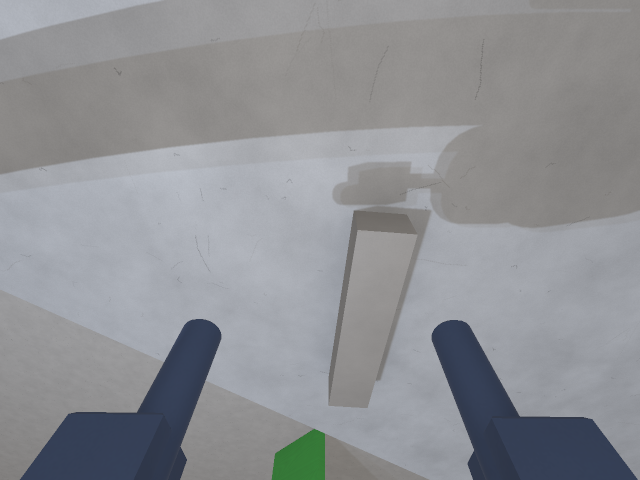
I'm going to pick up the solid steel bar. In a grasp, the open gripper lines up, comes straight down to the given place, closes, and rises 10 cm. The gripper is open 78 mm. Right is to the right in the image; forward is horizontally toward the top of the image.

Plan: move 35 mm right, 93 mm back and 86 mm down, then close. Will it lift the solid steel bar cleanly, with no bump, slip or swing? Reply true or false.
true

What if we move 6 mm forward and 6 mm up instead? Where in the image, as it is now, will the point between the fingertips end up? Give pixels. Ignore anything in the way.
(325, 331)

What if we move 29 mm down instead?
(325, 282)

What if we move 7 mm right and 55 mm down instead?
(337, 251)

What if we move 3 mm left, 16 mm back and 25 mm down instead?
(319, 313)
